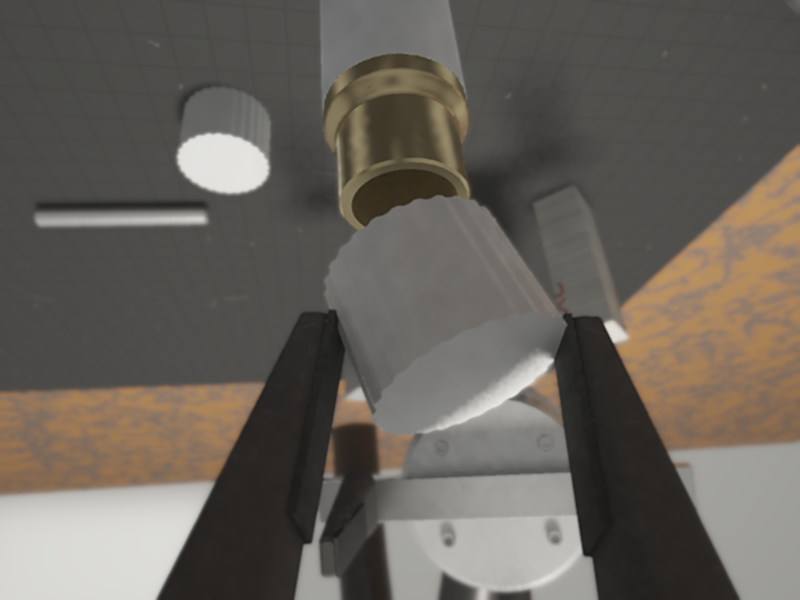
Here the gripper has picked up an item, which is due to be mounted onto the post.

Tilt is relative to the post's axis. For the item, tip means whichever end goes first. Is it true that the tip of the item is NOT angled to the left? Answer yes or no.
no

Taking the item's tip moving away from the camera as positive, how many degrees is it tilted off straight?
7°

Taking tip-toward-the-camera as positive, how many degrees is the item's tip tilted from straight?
-7 degrees
